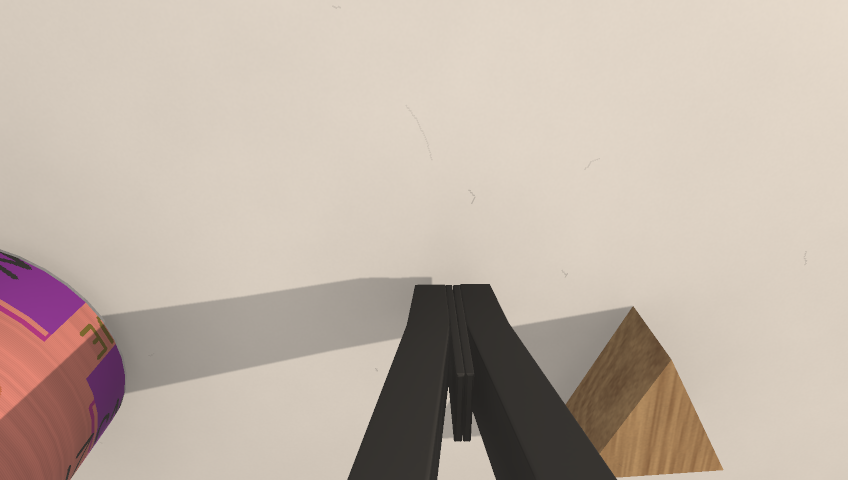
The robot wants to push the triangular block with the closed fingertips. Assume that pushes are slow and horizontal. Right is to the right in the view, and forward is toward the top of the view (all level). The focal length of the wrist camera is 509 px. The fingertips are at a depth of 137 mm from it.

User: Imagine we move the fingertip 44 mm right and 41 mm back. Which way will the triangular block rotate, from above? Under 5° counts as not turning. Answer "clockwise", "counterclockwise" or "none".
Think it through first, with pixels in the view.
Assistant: The push goes from (451, 314) to (593, 424).
In the view, it goes mostly right.
The center of mass is at (639, 407). Projected to the push's height, it's at (634, 398).
The push's line passes below the center of mass.
Pushing right, below the center of mass, turns it counterclockwise.
Answer: counterclockwise

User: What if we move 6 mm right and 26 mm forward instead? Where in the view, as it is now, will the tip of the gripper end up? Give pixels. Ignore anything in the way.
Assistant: (478, 225)

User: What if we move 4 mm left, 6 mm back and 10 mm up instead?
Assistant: (437, 355)
